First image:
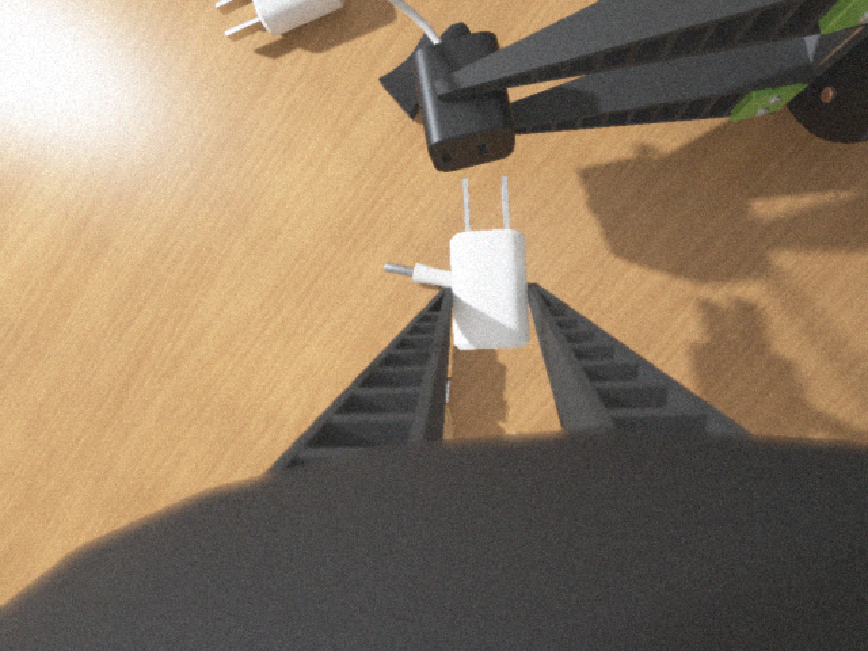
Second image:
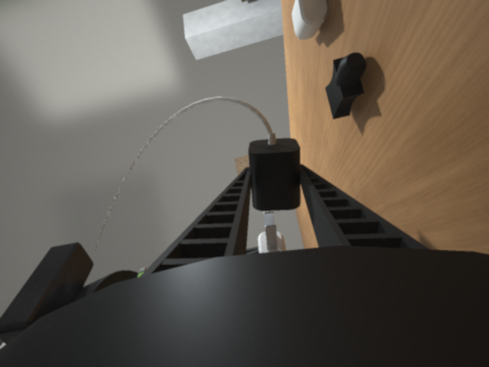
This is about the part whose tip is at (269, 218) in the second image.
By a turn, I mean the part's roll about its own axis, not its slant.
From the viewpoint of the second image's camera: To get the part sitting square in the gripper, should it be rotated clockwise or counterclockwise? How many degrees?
0°
